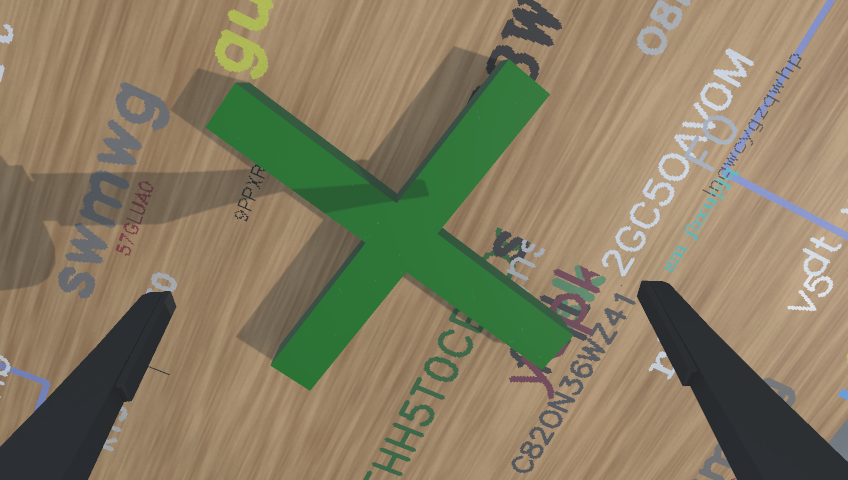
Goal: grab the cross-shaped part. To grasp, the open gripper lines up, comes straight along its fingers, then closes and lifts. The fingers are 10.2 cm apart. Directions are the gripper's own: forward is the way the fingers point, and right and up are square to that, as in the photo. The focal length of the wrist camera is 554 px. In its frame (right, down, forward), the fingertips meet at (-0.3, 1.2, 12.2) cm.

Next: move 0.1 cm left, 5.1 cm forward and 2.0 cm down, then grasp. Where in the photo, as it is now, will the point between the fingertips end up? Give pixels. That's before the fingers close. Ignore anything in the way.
(405, 233)

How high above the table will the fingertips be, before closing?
0.9 cm

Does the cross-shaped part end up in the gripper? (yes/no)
yes

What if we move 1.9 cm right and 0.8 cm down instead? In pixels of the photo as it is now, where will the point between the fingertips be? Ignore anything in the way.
(490, 318)

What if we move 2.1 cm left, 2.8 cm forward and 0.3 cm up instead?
(327, 213)

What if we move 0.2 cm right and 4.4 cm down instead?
(417, 416)
